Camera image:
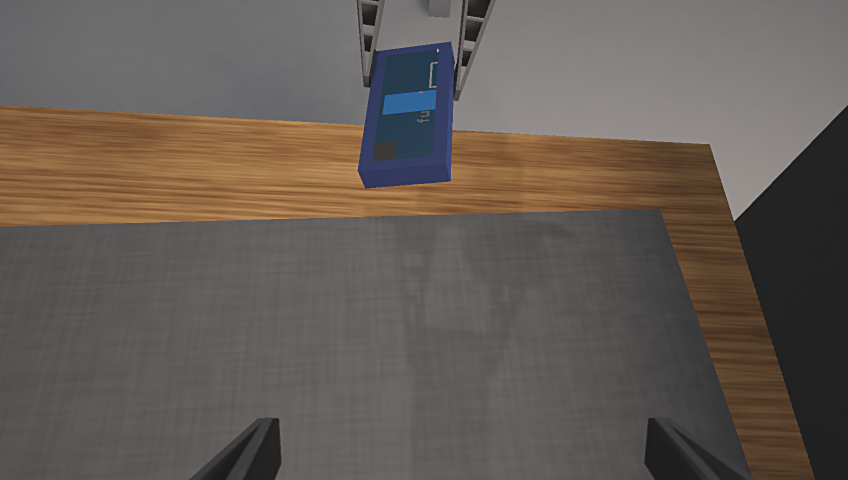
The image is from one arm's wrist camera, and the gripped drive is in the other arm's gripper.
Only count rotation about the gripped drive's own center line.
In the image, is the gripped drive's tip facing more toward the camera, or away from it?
Toward
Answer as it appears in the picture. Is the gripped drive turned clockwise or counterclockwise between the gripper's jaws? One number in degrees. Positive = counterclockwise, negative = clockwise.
18
